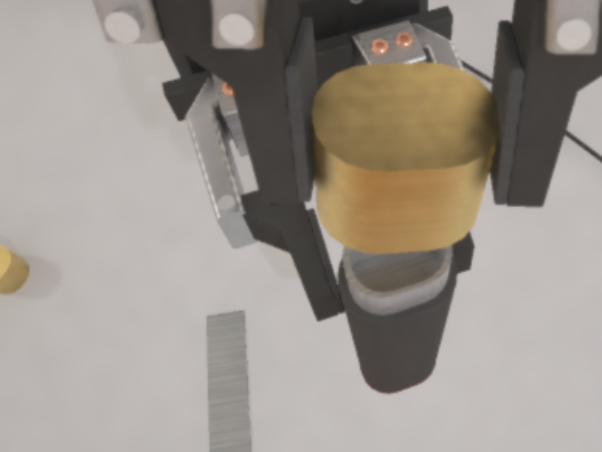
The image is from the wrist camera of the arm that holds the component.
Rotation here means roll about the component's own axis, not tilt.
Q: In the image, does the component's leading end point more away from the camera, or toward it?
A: away

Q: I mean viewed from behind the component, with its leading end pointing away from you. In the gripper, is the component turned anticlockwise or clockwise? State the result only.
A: anticlockwise
